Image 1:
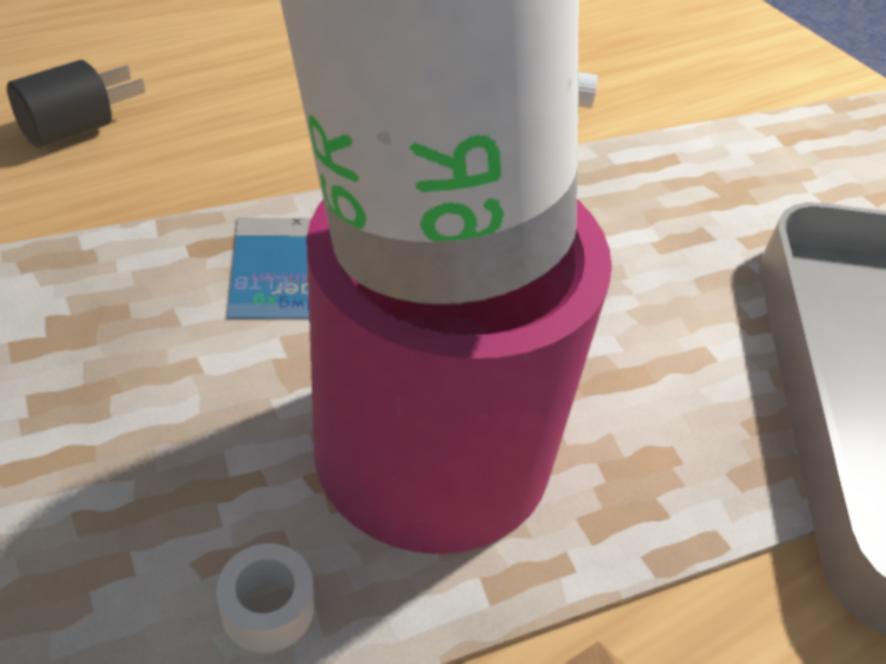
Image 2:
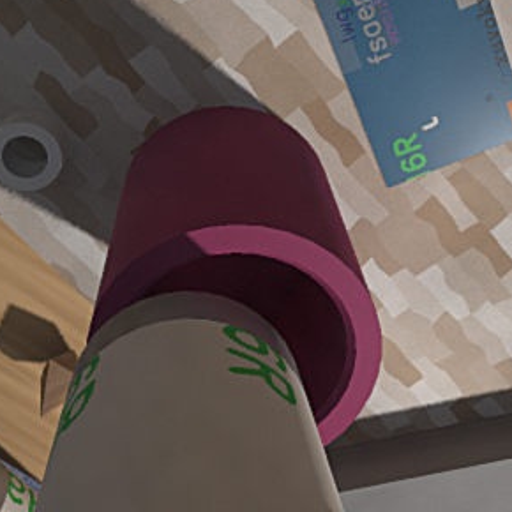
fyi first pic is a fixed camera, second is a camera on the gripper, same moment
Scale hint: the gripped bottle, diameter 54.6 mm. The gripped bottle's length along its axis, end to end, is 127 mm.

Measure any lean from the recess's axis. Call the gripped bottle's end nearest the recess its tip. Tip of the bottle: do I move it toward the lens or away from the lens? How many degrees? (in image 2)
Toward the lens, 12°

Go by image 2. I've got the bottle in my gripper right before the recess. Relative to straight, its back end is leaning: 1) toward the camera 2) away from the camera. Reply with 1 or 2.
1

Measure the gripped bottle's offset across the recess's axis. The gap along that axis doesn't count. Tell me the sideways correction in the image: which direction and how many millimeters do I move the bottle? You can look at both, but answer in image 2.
Right, 12 mm

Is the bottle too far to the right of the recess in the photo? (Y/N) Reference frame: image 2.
N

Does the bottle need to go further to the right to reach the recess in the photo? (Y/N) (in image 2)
Y

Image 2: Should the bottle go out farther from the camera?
No

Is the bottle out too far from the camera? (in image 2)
Yes

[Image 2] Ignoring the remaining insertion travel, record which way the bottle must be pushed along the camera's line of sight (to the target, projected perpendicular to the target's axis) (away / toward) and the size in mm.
Toward, 1 mm

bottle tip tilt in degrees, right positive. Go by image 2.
-2
